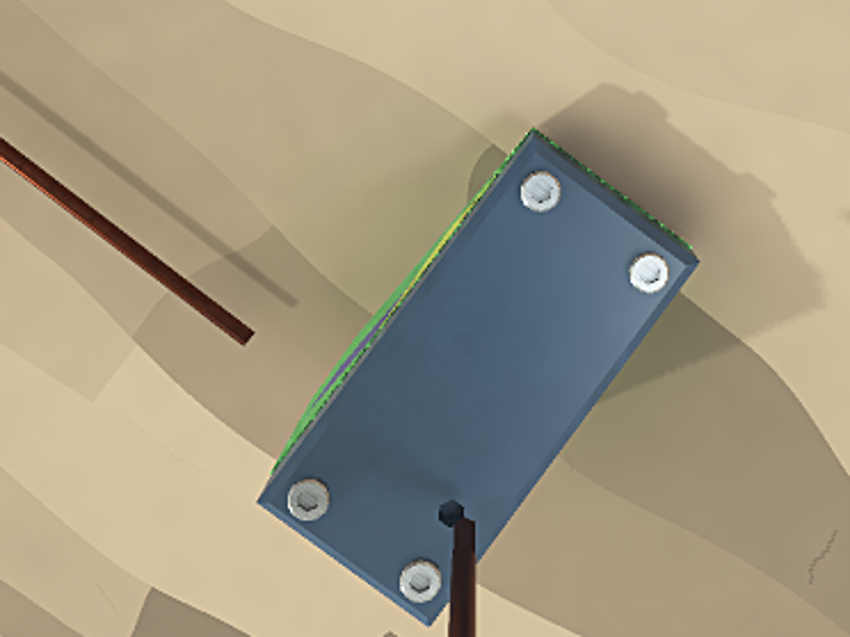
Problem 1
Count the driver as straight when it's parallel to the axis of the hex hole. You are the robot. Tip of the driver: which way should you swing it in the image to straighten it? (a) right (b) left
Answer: a
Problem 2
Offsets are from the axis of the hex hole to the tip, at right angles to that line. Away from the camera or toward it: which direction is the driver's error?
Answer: Toward the camera.
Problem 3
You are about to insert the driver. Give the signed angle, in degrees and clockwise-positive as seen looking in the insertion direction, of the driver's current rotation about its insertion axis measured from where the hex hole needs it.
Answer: -11°
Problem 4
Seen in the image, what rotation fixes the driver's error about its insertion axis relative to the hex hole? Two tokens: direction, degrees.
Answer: clockwise 11
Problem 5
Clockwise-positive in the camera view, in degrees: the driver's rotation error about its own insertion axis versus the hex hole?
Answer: -11°
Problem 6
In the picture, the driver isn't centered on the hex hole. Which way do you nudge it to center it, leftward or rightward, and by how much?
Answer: Leftward, 2 mm
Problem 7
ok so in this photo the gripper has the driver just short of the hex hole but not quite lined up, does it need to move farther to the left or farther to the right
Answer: farther to the left
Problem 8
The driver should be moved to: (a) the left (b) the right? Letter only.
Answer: a
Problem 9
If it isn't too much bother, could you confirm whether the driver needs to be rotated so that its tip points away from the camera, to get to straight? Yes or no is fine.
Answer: Yes
